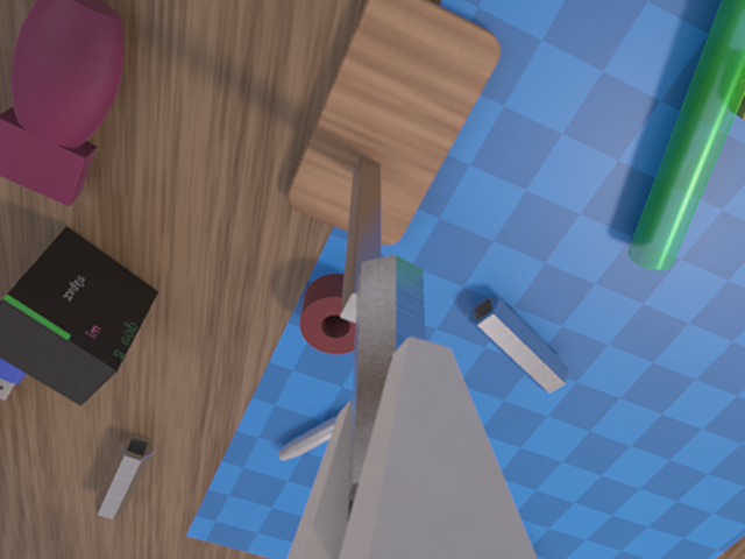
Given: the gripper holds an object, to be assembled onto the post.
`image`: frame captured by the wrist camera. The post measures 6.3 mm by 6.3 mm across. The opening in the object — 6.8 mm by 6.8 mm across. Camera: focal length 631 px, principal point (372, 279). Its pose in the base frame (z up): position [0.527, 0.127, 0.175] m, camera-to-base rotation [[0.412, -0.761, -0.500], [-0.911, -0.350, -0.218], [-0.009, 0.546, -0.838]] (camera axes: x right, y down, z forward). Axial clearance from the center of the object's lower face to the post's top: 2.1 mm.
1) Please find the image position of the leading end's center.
(389, 275)
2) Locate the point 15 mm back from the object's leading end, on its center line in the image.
(389, 344)
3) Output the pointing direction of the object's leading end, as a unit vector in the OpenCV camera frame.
[0.02, -0.79, 0.62]
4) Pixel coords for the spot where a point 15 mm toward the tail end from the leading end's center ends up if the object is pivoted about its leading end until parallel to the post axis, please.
(390, 324)
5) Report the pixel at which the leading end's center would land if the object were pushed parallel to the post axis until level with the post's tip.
(389, 269)
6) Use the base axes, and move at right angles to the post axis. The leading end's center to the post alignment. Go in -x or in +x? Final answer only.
-x
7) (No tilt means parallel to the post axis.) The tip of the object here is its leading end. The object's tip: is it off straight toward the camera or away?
Toward, by 19°.
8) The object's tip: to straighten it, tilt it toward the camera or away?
Away, by 19°.
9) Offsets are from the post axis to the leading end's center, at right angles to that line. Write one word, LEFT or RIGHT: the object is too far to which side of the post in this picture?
RIGHT
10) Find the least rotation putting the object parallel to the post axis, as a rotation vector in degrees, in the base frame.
[-7, 17, 0]
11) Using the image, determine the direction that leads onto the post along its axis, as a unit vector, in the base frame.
[0.00, 0.00, -1.00]
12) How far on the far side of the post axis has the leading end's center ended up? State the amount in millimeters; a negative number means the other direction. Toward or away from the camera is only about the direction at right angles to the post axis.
-10
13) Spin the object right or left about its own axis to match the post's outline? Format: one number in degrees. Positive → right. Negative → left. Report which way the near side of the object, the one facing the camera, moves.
-14
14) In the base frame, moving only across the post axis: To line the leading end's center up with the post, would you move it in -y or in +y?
+y
